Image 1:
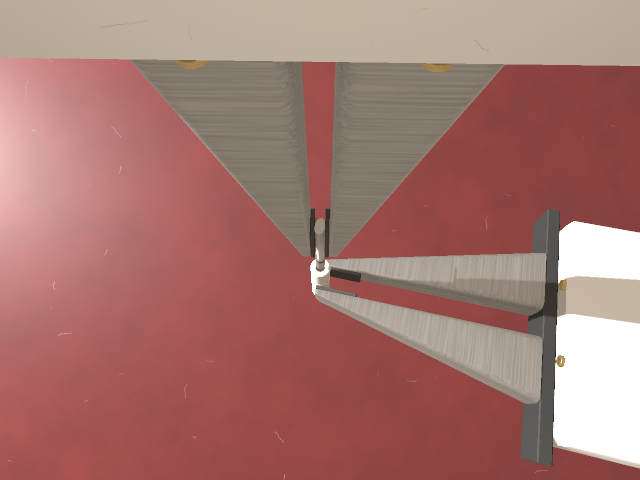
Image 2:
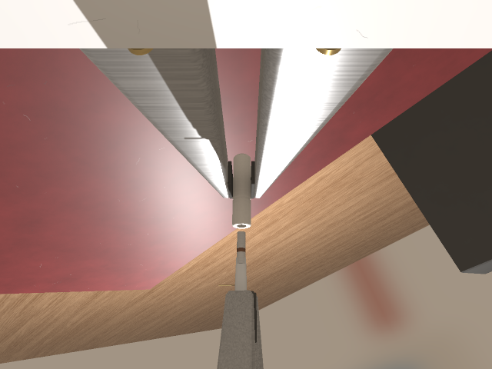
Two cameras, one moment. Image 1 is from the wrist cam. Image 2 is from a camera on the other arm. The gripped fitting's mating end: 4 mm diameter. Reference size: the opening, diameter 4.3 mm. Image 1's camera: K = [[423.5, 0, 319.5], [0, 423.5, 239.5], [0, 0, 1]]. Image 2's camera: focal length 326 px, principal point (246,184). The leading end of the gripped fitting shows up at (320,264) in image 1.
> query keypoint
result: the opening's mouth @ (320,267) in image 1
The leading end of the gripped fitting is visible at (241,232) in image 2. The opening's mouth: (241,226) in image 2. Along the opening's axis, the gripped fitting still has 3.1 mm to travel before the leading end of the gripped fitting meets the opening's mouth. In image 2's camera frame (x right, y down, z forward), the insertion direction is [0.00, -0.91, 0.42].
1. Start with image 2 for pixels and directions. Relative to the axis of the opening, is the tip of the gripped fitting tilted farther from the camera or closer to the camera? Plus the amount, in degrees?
0°
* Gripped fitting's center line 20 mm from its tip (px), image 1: (320,249)
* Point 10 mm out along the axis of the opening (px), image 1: (320,260)
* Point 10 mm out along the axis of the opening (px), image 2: (241,246)
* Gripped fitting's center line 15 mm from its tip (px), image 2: (241,264)
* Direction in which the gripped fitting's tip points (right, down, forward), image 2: [0.00, -0.91, 0.42]
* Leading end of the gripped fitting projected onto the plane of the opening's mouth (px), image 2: (241,226)
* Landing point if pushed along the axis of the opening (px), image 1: (320,266)
